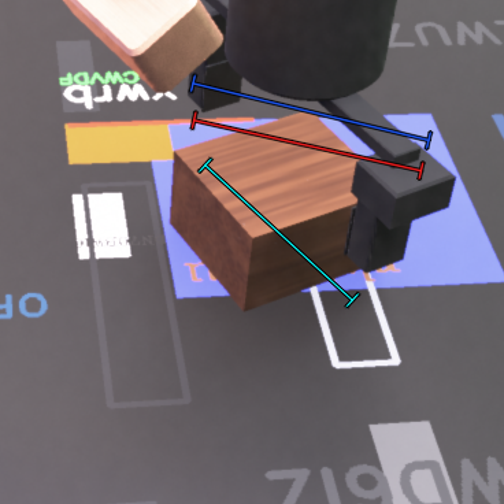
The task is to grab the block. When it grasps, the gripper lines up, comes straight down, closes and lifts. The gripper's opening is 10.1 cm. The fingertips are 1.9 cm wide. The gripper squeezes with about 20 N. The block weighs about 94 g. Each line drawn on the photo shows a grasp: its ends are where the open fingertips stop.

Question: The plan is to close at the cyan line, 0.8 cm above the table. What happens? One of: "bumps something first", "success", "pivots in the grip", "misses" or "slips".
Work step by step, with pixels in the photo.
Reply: Open fingertips: (205, 165) and (352, 300)
Way in: clear.
The fingers overlap it by 3.1 cm from their tips.
Width at the pads: 6.2 cm
Once gripped, the pads press on it about 5° from head-on.
Weight: about 94 g
Center of mass: (278, 207), 0.1 cm horizontally from the middle of where it's gripped
The pads can hold that.
Answer: success
